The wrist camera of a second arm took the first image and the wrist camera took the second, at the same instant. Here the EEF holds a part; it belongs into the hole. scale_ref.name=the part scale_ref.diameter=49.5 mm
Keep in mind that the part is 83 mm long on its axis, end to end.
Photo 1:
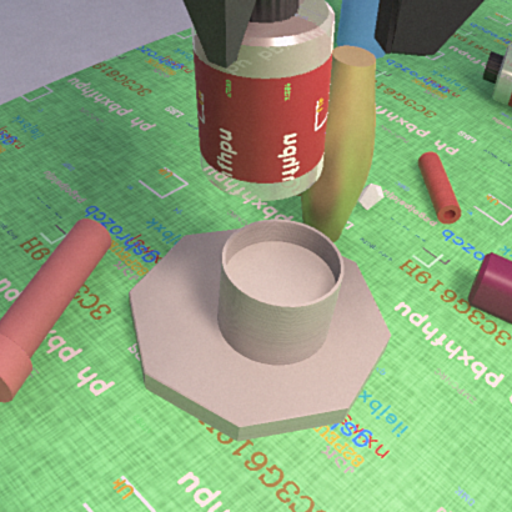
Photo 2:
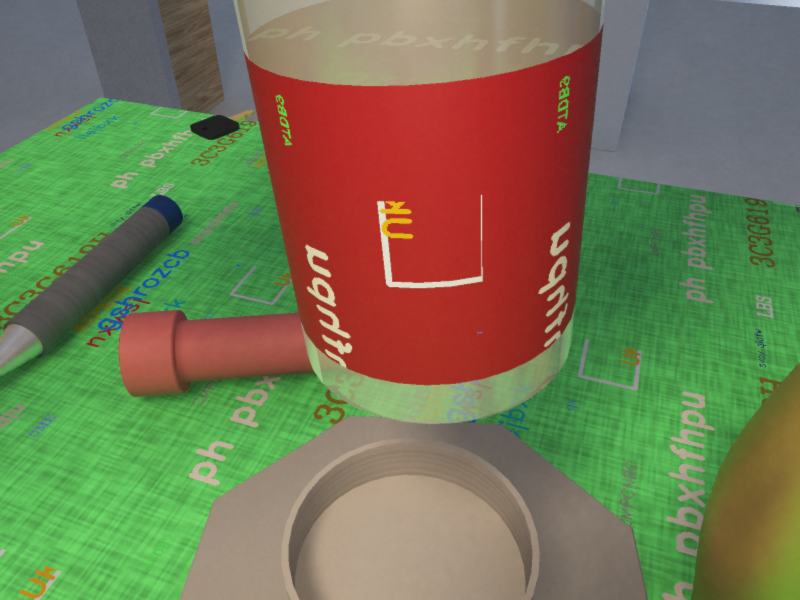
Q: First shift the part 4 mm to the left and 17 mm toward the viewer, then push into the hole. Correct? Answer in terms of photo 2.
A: Not yet. Swing the part's back end 4.1° to the right and 2.3° toward the viewer, pivoting on its lower end. Then make that move, and slide it straight in.
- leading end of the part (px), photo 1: (261, 163)
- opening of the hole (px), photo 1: (283, 260)
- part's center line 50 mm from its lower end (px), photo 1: (262, 57)
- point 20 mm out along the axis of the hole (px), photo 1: (289, 226)
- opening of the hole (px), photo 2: (410, 538)
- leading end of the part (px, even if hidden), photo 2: (437, 334)
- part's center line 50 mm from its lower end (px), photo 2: (422, 72)
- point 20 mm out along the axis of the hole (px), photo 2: (410, 481)
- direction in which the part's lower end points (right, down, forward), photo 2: [0.08, 0.80, 0.59]
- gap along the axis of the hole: 43 mm
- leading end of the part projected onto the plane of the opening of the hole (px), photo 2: (432, 471)
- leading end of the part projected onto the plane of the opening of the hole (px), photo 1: (253, 239)
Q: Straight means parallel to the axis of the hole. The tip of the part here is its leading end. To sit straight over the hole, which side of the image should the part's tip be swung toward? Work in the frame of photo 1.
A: Left
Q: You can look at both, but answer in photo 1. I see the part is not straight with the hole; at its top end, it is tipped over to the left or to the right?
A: It is tipped to the left.
